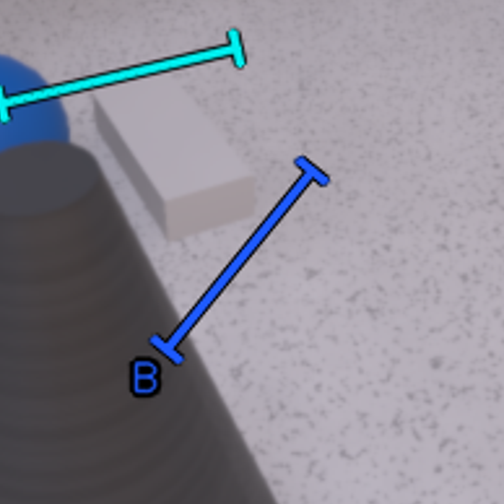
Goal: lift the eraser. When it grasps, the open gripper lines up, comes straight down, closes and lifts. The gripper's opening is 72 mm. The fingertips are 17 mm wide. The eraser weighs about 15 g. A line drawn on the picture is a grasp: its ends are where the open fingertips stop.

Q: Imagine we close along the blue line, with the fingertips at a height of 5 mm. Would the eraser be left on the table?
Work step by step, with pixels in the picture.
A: Open fingertips: (166, 349) and (312, 171)
Way in: clear.
The fingers overlap it by 8 mm from their tips.
They only catch its edge, so the first finger pushes it aside.
Answer: Yes.
